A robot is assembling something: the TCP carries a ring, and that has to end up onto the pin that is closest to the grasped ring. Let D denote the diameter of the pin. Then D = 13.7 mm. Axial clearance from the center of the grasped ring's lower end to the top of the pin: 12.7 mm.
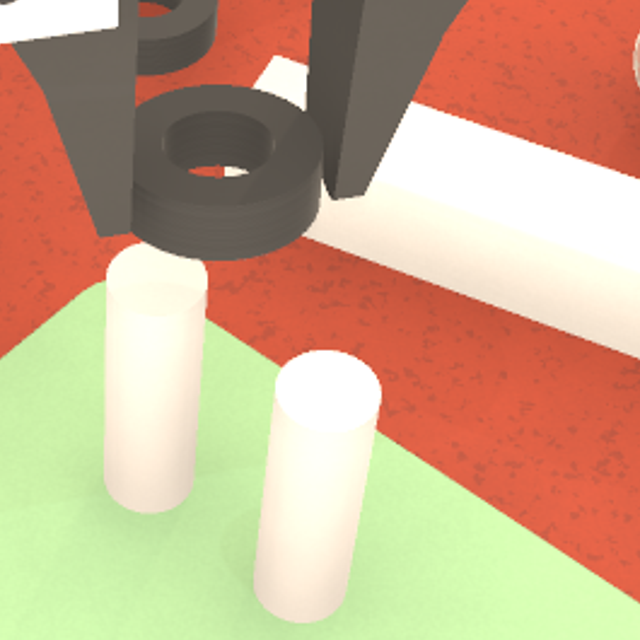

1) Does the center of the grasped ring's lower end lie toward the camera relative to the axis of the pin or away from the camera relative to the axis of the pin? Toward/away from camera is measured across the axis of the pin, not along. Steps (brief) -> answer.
Leading end at (217, 198), pin at (157, 278)
Gap along the axis ≈ 12.7 mm
Pushed straight on, it lands at (212, 264)
Its miss has a component of 16.4 px away from the camera
Scale that way ≈ 5.44 px/mm
Offset = 16.4 / 5.44 = 3.0 mm
=> Away
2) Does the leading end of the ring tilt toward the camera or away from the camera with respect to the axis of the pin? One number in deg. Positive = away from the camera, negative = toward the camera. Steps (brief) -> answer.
Leading end at (217, 198)
10 mm back along its center line: (218, 135)
If it were straight, that would be at (221, 143)
The difference has a component of 8.0 px away from the camera
At about 5.46 px/mm, that's 8.0 / 5.46 = 1.5 mm
Its tail end leans asin(1.5 / 10) = 9° that way, so its leading end points toward the camera
=> -9
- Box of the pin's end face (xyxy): [106, 241, 207, 316]
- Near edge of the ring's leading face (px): (214, 262)
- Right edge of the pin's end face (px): (207, 281)
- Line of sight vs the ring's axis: 53°
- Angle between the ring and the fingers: 7°
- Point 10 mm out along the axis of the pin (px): (159, 226)
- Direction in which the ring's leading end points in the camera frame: [0.00, 0.73, 0.68]
